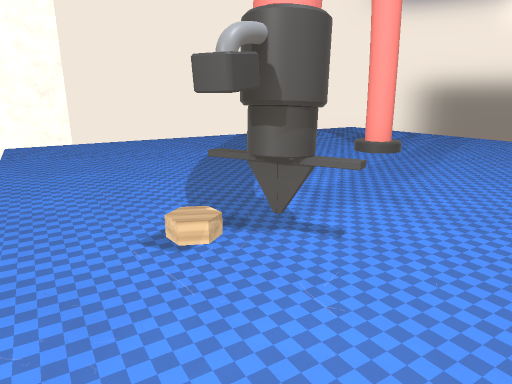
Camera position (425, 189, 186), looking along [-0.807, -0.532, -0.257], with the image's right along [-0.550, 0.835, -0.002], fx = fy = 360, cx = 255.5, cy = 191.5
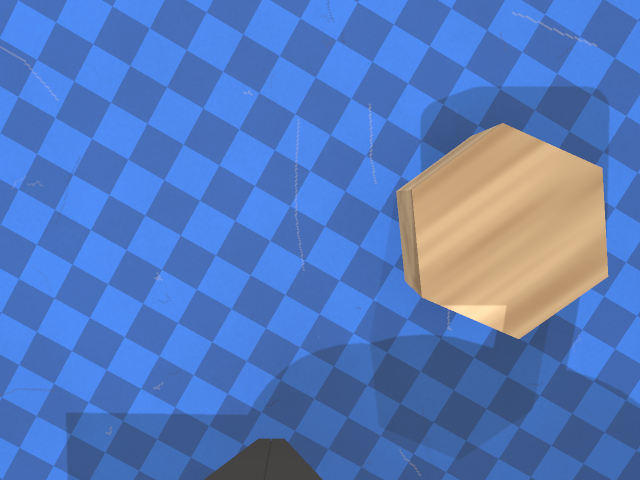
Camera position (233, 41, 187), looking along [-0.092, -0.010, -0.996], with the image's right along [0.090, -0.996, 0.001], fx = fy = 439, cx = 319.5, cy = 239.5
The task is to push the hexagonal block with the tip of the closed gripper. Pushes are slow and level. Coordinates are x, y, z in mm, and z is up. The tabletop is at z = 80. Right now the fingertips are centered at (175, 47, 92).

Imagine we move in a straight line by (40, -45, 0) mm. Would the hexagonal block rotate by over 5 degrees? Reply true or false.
true
